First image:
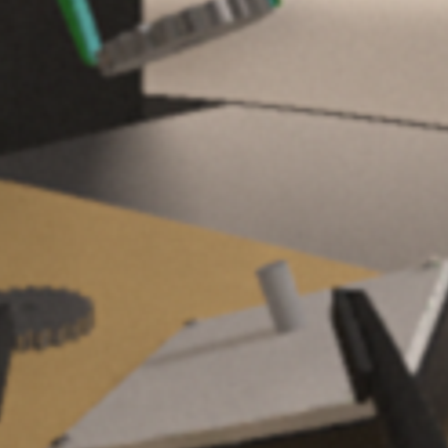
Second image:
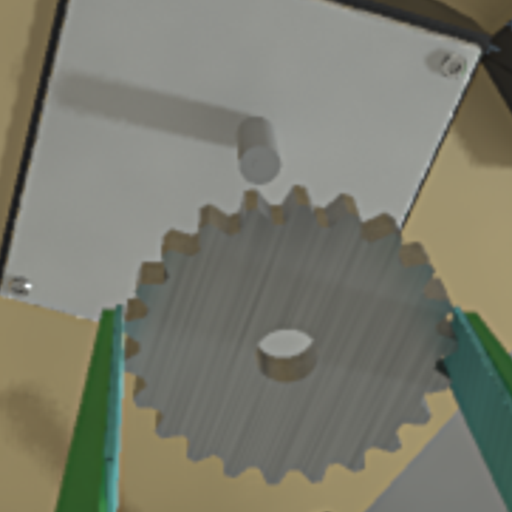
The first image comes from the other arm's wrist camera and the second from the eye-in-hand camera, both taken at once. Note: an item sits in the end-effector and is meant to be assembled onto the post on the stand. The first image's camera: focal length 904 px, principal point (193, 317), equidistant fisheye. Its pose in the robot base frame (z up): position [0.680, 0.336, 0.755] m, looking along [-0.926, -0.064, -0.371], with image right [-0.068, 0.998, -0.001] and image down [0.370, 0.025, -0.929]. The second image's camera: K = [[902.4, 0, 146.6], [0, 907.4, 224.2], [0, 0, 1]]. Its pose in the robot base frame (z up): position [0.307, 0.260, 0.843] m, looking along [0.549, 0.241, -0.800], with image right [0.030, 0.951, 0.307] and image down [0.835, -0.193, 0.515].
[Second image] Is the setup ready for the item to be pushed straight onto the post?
Yes. It's lined up and straight, so push it straight on.
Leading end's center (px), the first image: (188, 43)
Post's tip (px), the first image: (270, 266)
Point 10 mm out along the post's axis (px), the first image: (259, 236)
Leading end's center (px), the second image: (283, 331)
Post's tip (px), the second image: (260, 165)
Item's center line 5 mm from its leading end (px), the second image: (285, 348)
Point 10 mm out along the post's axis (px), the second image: (262, 182)
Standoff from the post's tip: 72.9 mm
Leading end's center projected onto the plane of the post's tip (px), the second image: (260, 165)
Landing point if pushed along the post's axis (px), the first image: (270, 266)
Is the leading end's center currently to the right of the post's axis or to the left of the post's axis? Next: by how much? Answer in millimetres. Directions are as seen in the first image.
0.0 mm
